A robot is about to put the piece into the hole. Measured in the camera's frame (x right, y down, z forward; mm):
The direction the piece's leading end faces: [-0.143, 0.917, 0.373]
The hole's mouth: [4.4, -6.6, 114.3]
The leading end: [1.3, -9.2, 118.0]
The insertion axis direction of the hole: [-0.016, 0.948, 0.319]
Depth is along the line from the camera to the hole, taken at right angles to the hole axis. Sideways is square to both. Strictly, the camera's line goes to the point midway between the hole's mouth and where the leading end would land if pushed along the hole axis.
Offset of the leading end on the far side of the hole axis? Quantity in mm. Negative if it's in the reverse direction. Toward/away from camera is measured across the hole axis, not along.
+4.2
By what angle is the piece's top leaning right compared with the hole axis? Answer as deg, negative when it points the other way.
+7
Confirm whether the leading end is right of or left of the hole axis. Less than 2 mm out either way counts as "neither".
Left
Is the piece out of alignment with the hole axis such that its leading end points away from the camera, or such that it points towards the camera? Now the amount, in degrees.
3 degrees away
